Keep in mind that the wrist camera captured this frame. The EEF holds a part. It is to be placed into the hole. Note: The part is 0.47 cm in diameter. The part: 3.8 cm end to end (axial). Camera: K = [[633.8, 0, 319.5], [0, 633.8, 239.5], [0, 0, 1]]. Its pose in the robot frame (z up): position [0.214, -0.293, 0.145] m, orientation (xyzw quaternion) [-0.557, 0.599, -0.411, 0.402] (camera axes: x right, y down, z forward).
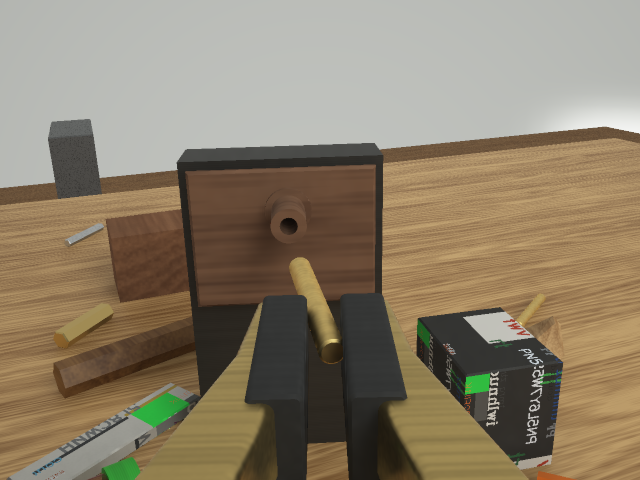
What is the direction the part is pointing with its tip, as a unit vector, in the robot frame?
[0.99, 0.12, 0.01]
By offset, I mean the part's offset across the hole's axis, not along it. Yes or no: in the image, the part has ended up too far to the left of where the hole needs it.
No
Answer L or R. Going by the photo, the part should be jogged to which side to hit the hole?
L
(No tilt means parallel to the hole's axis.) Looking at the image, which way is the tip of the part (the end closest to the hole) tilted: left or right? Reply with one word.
left
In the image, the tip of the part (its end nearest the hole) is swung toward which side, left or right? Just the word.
left
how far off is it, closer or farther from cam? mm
closer, 5 mm
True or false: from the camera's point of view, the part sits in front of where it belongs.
True
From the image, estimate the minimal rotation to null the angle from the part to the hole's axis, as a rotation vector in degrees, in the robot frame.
[0, 0, -7]
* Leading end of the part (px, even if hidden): [299, 266]
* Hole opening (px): [288, 226]
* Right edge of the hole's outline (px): [297, 225]
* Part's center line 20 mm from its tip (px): [314, 306]
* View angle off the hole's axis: 18°
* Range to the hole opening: 18.0 cm
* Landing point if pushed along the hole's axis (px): [295, 210]
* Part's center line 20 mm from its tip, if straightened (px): [302, 306]
